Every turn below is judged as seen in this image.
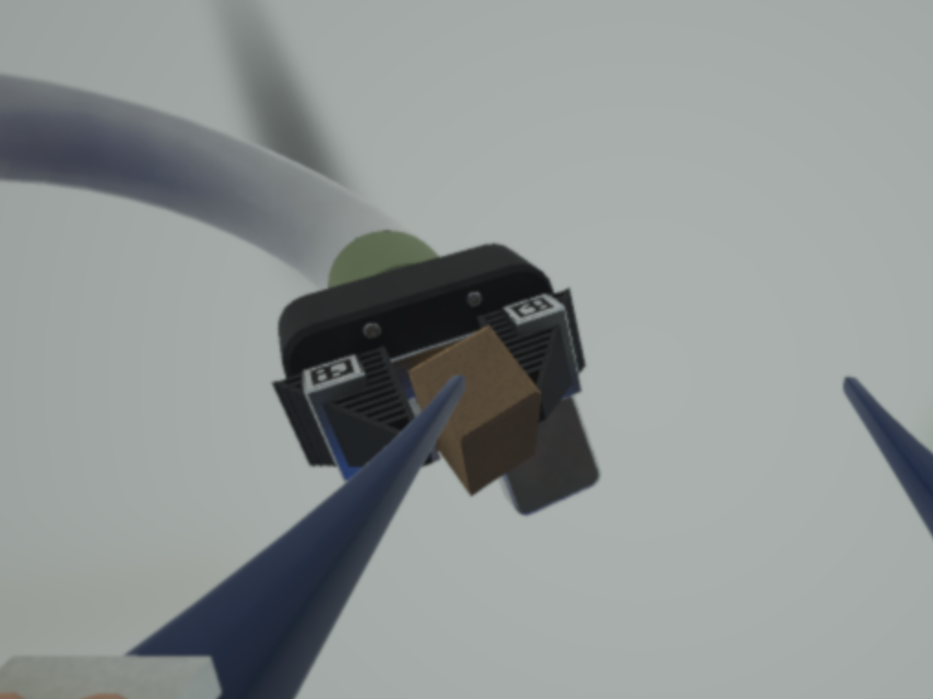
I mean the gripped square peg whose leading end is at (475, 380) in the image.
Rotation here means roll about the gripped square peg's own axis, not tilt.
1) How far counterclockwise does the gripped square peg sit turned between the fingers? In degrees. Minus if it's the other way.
11.8

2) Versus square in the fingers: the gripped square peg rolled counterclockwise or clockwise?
counterclockwise
